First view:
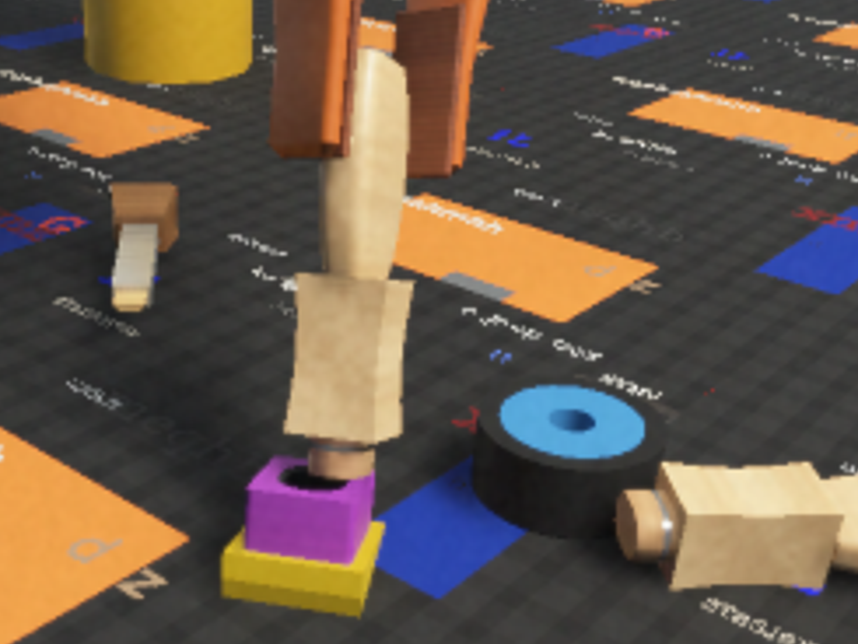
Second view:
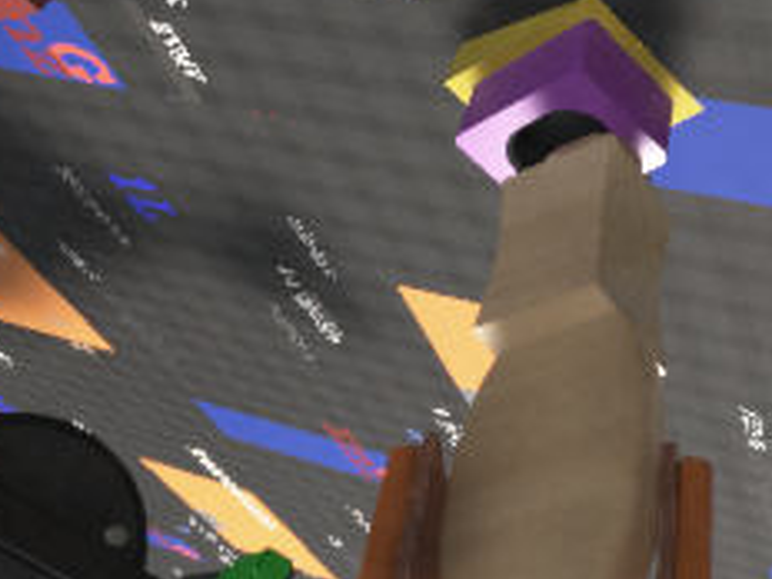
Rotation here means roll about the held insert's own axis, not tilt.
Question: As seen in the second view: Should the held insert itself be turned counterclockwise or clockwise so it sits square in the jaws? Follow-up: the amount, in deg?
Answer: Clockwise, 29°
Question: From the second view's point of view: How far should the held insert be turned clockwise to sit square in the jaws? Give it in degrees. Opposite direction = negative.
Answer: 29
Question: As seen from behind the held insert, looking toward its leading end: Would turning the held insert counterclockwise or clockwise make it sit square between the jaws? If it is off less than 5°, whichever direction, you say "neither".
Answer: Clockwise
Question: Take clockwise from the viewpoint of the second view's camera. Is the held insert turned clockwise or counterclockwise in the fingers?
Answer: Counterclockwise
